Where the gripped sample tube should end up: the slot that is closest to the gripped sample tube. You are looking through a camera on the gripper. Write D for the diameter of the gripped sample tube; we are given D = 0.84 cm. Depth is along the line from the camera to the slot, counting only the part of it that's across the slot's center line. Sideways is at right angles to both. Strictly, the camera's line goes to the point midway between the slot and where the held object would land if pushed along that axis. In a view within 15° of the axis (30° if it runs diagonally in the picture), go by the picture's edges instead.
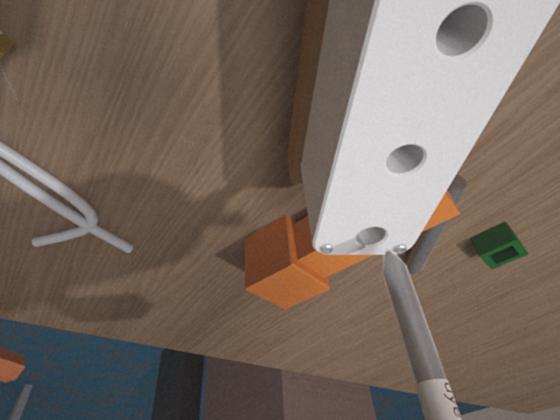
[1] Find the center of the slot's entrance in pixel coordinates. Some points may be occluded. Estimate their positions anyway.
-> [371, 237]
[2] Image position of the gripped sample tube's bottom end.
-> [387, 250]
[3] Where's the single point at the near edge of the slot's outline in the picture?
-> [368, 229]
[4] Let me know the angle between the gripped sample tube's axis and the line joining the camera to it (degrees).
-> 57°
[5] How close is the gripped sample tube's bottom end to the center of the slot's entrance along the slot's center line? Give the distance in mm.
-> 7 mm
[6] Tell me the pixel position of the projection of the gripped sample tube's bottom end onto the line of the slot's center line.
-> [375, 253]
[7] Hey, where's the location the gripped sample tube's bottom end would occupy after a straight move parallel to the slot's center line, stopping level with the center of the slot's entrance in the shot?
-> [382, 234]
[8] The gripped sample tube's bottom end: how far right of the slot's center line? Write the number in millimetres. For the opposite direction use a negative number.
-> +4
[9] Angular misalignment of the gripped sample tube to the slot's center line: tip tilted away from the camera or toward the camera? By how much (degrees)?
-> 0°
